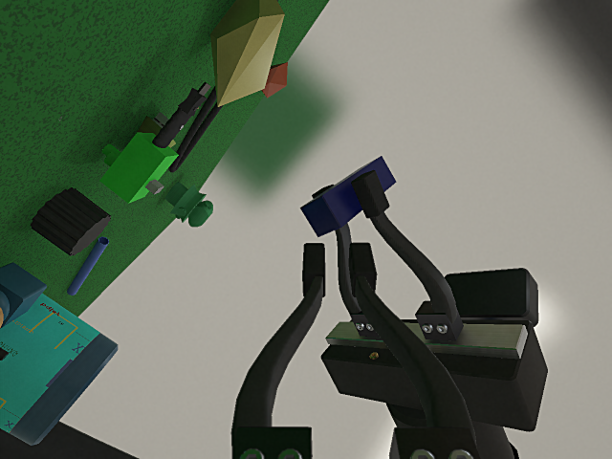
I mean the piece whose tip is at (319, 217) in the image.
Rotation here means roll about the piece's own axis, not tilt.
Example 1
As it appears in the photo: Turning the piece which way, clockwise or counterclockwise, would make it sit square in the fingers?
Clockwise

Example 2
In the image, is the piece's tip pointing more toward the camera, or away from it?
Toward

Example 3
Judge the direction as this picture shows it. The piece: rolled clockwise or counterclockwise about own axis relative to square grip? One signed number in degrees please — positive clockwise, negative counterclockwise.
-8

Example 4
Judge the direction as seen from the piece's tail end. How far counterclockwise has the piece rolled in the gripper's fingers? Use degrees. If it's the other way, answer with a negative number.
-8

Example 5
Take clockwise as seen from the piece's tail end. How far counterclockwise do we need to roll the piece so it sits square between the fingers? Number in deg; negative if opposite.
8
